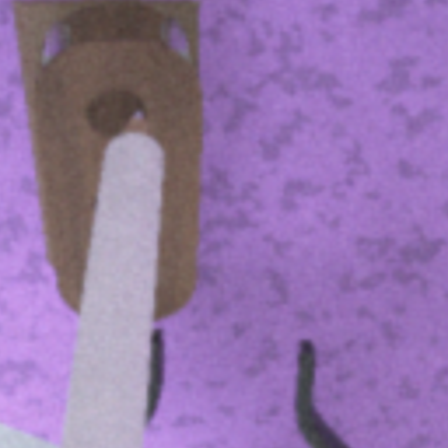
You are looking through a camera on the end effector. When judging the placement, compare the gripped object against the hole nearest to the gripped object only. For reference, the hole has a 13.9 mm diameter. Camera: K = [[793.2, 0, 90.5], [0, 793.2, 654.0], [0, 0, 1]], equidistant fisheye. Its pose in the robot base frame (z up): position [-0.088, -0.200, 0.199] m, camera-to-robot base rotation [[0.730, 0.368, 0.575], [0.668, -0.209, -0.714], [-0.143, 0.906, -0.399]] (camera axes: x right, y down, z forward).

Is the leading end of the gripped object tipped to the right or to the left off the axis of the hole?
Right
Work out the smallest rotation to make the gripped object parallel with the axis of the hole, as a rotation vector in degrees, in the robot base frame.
[-5, 1, 0]
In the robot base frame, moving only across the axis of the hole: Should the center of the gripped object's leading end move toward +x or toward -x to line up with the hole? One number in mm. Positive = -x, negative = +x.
2
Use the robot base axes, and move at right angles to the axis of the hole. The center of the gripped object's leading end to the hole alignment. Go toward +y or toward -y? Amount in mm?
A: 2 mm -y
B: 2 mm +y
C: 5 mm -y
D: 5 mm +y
C
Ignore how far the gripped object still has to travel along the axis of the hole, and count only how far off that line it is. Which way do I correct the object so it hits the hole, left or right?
left
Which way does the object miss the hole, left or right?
right
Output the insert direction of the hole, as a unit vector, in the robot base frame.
[-0.09, -0.09, -0.99]
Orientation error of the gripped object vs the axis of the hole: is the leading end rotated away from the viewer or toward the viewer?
Toward
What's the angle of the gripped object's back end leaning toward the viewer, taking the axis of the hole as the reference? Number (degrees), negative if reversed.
-3
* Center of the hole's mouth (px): (116, 114)
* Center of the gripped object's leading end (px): (138, 114)
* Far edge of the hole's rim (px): (118, 139)
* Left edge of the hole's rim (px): (86, 116)
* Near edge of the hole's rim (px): (115, 88)
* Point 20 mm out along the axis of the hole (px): (117, 155)
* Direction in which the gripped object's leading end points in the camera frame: [0.09, -0.93, 0.36]
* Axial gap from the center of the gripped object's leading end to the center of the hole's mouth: 3 mm
